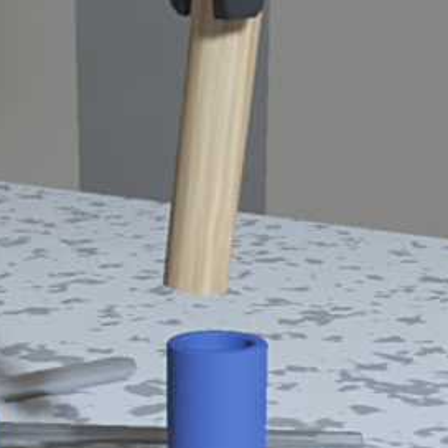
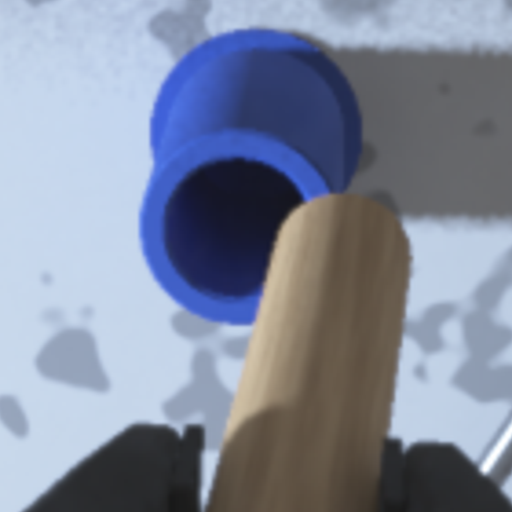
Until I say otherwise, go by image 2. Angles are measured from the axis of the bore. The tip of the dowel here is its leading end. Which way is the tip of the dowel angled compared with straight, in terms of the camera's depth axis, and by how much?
Toward the camera, 5.5°

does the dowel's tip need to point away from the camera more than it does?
yes

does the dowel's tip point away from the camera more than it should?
no

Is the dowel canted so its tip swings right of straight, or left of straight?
Right

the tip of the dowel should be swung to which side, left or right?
left

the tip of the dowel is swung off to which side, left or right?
right

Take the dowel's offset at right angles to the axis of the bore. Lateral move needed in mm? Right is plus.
-9.9 mm
